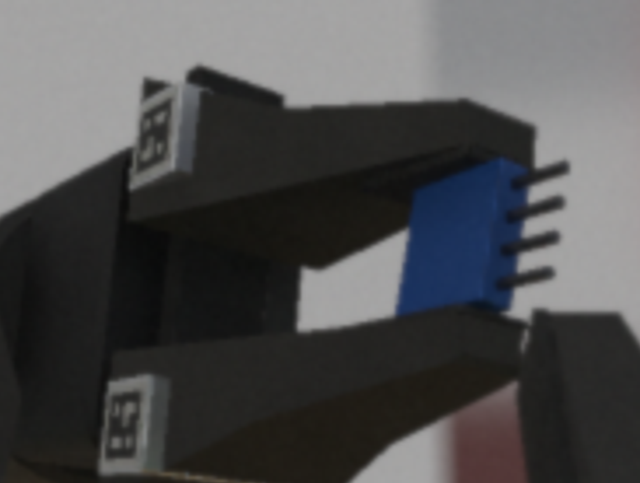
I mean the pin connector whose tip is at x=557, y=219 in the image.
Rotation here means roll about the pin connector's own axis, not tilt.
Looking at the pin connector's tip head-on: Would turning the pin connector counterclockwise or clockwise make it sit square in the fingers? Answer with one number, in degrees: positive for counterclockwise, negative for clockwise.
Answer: 6
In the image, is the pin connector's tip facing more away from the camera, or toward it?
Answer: toward
